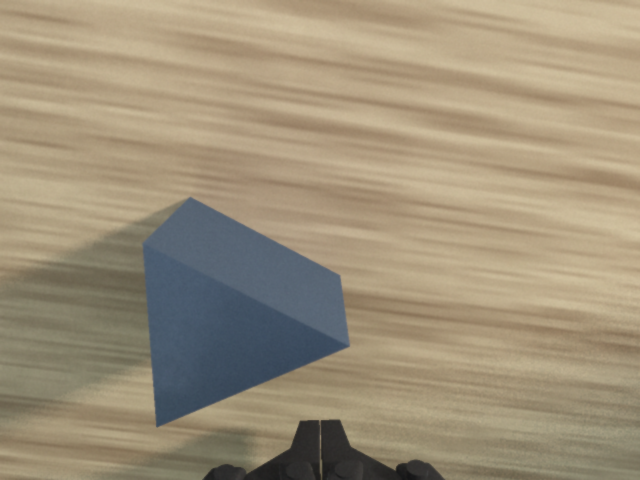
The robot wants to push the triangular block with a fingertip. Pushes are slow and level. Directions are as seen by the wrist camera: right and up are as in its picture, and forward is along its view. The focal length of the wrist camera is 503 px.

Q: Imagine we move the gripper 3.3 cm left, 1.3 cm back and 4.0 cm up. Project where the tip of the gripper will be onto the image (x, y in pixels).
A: [177, 291]

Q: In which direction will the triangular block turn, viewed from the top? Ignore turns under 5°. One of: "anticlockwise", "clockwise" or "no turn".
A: clockwise

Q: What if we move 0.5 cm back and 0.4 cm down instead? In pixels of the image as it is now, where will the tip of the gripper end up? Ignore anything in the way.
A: [320, 469]
